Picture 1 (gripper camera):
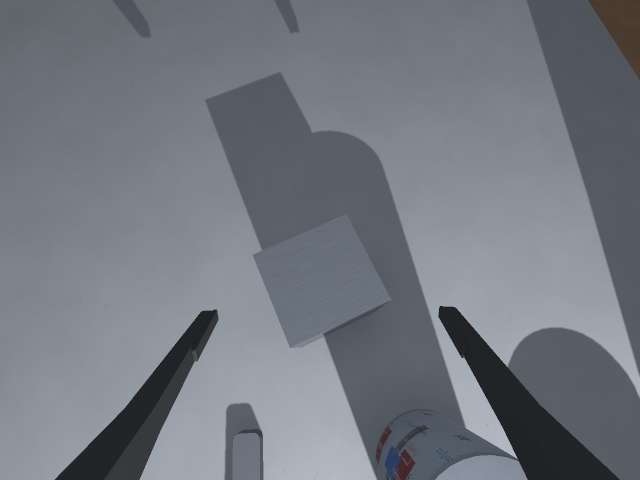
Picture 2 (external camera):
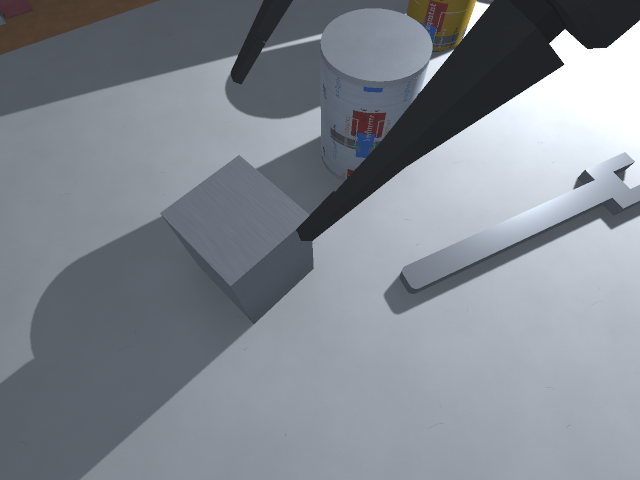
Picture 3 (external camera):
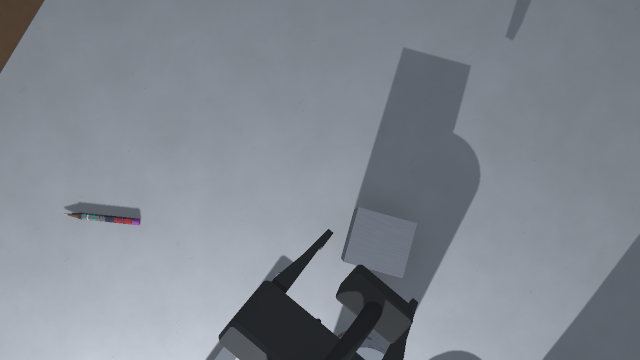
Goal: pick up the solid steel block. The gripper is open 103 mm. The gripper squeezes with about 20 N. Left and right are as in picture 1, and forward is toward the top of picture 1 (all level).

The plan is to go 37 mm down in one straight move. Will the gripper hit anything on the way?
No
